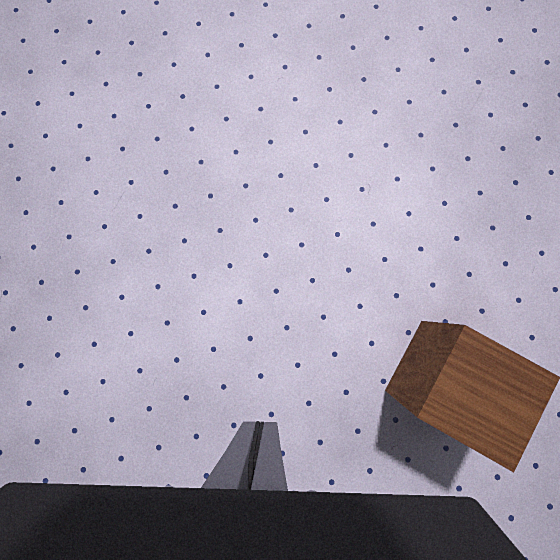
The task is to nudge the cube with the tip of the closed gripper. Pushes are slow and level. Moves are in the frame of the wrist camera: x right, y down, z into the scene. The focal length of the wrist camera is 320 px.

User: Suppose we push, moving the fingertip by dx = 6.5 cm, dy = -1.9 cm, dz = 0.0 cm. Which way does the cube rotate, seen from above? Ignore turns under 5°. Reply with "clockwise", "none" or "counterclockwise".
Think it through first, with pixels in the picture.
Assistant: The push goes from (259, 440) to (411, 396).
In the picture, it goes mostly right.
The center of mass is at (460, 384). Projected to the push's height, it's at (456, 383).
The push's line passes through the center of mass.
Pushing right, through the center of mass, slides it with almost no turn.
Answer: none

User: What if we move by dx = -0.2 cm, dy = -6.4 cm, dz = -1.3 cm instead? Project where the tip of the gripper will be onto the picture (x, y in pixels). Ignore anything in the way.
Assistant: (252, 292)

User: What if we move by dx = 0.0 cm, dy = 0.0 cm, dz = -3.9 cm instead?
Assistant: (251, 506)

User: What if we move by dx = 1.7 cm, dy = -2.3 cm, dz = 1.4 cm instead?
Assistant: (297, 378)

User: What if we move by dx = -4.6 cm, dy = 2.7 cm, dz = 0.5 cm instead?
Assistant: (155, 495)

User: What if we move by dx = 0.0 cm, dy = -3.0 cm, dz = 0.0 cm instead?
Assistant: (259, 371)
